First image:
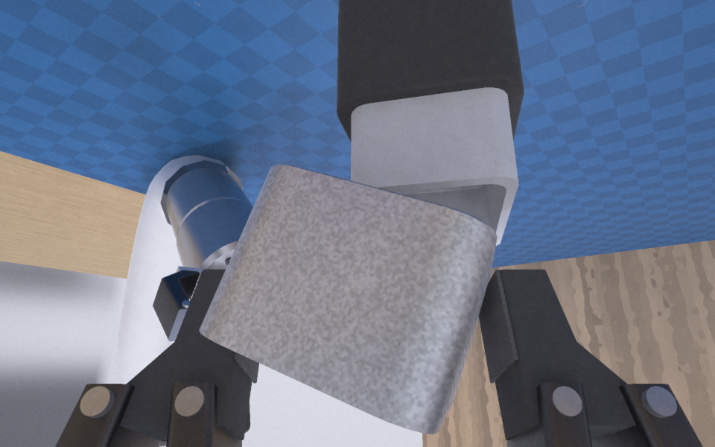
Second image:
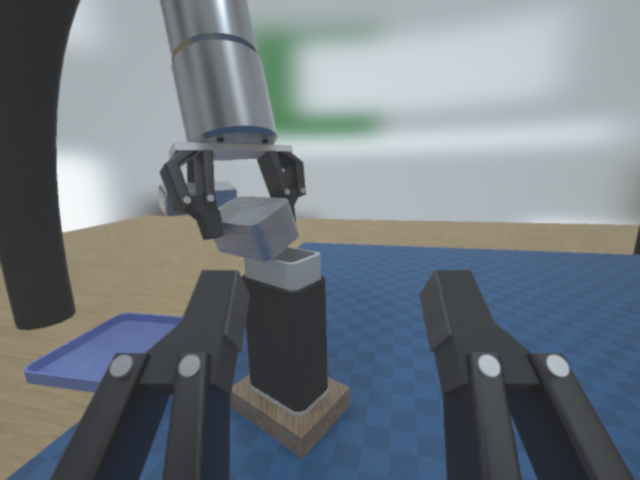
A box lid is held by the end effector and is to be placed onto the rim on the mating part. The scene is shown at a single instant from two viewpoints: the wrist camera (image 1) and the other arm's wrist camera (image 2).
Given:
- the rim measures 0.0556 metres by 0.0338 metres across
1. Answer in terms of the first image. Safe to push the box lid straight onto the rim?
Not yet. Swing the box lid's back end 21° to the right, pivoting on its leading end. Shift the box lid 9.1 mm to the right and 16.4 mm away from the viewer. Then slide it straight on.
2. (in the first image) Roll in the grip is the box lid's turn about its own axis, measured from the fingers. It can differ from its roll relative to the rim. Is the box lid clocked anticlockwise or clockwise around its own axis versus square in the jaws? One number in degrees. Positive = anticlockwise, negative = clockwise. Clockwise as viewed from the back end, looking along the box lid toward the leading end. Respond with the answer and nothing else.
16
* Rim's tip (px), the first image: (437,224)
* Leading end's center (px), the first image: (398,238)
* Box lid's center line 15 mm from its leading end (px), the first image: (375,305)
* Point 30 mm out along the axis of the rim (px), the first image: (445,347)
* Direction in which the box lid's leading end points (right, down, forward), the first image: [0.35, -0.91, 0.20]
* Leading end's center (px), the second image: (258,242)
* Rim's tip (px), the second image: (281,252)
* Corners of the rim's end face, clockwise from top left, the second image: (240,252), (272,243), (323,253), (292,264)
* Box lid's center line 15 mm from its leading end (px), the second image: (251,225)
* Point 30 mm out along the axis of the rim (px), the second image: (279,214)
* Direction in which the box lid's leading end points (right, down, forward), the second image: [0.24, 0.84, 0.49]
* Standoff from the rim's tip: 7.9 mm
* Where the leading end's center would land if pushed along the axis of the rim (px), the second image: (258,251)
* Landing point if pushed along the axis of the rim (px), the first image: (397,204)
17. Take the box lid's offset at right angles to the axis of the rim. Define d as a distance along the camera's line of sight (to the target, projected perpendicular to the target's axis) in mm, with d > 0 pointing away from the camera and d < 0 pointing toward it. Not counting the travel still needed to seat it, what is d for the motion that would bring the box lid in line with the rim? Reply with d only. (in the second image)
-7.5
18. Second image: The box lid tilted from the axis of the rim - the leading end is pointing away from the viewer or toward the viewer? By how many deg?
Away, 15°
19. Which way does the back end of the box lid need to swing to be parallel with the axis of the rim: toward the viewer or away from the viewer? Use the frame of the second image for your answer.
Away
